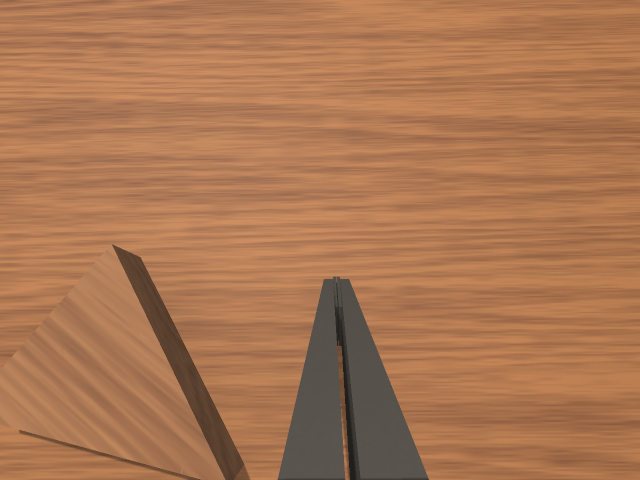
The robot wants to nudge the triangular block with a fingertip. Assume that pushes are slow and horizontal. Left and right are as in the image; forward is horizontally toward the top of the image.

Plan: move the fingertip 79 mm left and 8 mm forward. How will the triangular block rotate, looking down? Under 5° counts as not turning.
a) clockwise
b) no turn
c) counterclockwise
c

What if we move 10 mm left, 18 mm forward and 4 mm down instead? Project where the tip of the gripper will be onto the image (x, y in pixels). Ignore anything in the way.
(304, 238)
